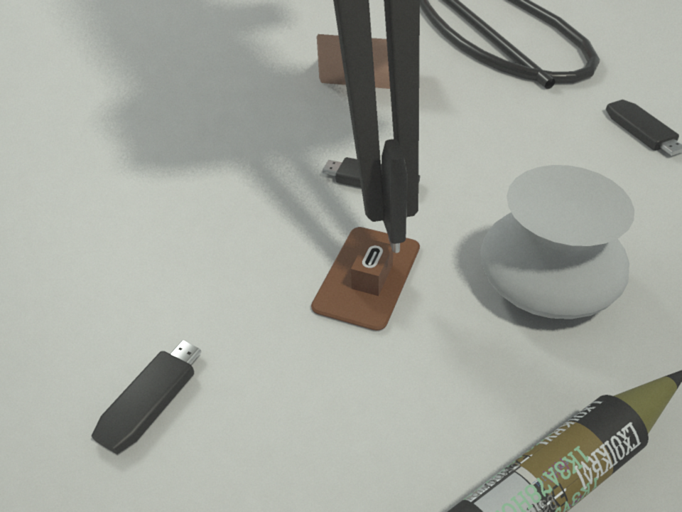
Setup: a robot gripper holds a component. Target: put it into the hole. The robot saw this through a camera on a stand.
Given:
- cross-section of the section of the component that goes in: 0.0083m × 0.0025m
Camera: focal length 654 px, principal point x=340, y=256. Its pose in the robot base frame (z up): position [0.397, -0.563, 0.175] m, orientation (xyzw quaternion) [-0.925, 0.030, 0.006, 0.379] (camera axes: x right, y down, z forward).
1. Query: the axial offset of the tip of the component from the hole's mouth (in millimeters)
6 mm

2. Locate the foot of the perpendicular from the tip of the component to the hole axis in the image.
x=372, y=243

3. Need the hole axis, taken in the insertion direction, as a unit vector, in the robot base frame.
[0.00, 0.00, -1.00]

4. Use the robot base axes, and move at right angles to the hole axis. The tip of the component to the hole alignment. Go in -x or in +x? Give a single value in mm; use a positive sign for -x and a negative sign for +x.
7

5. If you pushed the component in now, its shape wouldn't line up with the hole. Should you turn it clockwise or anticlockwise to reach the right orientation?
Turn it clockwise.

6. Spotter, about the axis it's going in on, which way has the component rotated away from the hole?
Counterclockwise

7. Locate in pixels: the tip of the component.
x=393, y=244

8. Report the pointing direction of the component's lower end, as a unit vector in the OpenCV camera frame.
[0.06, 0.68, 0.73]

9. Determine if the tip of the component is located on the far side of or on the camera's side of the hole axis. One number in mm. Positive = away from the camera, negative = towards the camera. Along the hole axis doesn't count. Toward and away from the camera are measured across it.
0

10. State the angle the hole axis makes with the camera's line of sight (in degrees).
44 degrees

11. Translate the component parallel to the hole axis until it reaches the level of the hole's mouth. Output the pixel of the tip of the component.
x=393, y=257

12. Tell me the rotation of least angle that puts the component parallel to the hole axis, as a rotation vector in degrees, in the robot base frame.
[-1, 1, 0]

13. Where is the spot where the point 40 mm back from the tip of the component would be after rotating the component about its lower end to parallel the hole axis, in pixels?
x=397, y=147

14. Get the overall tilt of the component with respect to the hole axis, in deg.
2 degrees
